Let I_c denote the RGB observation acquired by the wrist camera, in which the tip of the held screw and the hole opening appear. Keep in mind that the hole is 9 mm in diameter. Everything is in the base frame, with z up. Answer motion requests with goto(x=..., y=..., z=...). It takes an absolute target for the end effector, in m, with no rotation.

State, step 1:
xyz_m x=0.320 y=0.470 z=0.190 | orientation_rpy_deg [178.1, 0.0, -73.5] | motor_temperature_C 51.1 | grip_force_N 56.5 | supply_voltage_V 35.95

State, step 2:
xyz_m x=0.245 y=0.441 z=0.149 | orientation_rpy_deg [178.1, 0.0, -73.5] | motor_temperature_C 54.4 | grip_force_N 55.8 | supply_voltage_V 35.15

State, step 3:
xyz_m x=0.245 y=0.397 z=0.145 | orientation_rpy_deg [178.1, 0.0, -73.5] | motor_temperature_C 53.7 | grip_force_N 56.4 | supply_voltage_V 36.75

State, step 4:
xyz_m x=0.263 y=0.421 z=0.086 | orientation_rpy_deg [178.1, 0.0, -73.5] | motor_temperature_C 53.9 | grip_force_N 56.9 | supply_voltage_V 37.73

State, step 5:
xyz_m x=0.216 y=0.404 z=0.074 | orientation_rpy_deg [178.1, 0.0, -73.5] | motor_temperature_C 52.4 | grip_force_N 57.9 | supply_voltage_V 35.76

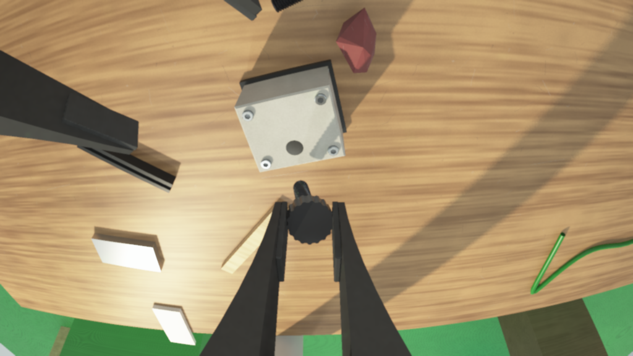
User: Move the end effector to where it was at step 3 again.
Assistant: goto(x=0.245, y=0.397, z=0.145)
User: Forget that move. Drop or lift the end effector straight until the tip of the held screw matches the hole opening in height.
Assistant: goto(x=0.216, y=0.404, z=0.065)
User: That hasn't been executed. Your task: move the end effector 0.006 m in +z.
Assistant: goto(x=0.216, y=0.404, z=0.080)
